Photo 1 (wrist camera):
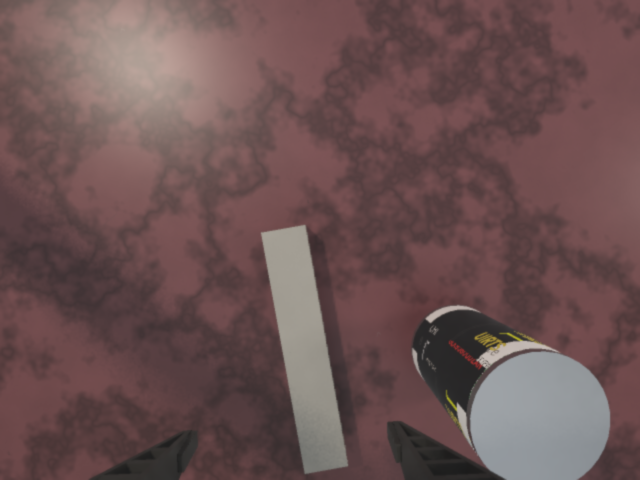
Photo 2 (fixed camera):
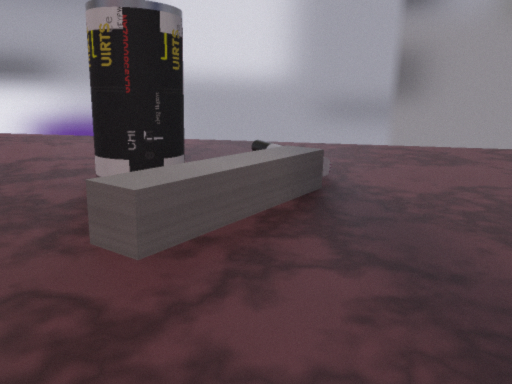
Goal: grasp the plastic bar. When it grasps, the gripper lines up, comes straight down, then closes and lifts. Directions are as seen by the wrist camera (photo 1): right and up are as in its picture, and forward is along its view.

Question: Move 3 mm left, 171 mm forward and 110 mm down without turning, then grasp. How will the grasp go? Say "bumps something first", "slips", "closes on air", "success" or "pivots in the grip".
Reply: closes on air
